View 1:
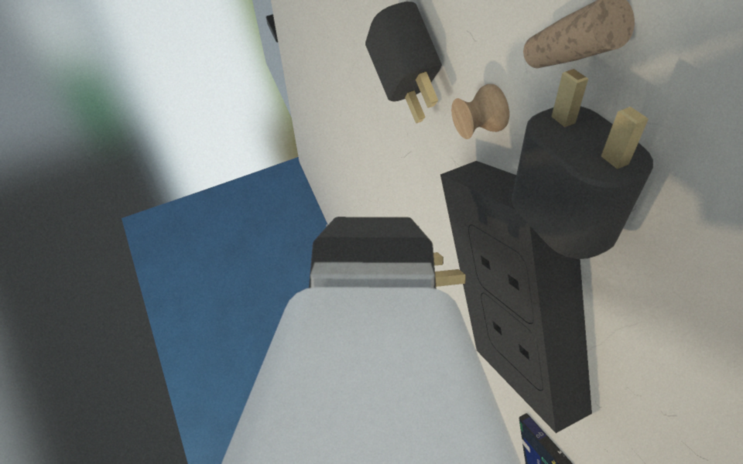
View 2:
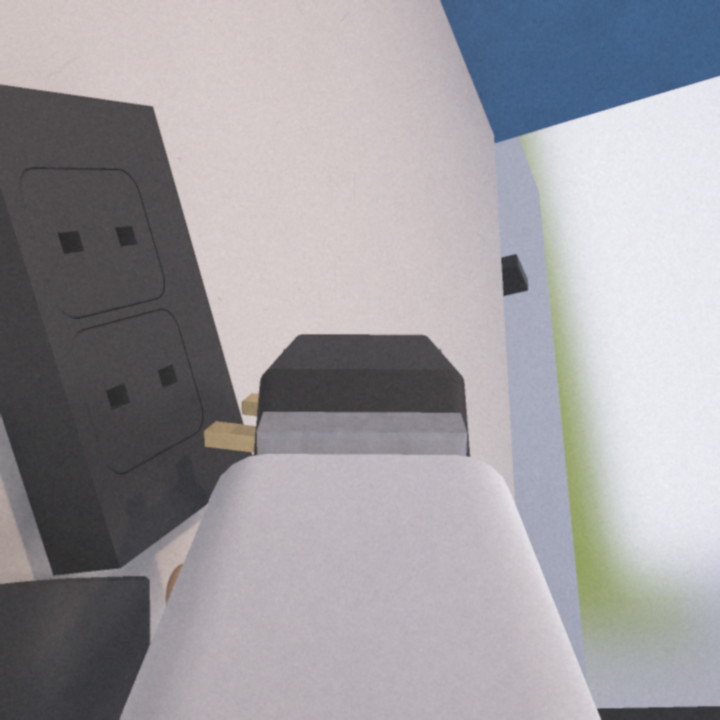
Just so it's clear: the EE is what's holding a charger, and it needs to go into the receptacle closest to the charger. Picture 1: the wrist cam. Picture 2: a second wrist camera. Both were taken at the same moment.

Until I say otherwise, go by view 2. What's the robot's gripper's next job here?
Swing the charger's back end 16 degrees toward the top of the picture and 7 degrees nearer to the camera, pivoting on its tip. Turn it 4 degrees clockwise, as seen from its back end. Move the charger 12.4 mm toward the top of the picture and 2.0 mm nearer to the camera. Then guide it straight in.
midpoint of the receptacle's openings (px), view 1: (498, 272)
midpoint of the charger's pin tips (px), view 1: (451, 266)
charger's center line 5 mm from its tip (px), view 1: (440, 267)
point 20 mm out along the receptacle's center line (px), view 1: (460, 289)
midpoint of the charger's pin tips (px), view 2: (228, 417)
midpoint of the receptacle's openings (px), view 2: (144, 385)
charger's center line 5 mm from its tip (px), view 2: (246, 419)
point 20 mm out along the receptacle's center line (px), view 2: (208, 372)
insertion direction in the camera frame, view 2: [-0.91, 0.19, 0.38]
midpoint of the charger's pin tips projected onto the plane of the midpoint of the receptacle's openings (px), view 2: (158, 431)
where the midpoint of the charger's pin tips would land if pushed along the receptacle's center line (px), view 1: (494, 248)
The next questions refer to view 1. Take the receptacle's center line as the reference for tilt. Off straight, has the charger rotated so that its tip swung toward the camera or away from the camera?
Away from the camera
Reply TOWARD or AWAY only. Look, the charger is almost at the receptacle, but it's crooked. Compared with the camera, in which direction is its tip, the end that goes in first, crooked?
AWAY
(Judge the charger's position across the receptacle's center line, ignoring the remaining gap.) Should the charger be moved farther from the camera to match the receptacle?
Yes
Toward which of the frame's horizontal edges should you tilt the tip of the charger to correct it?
Toward the top edge
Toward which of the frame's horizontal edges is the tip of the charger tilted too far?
Toward the bottom edge
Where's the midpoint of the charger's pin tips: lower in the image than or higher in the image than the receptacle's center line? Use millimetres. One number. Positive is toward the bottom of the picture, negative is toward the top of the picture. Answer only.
-10.4
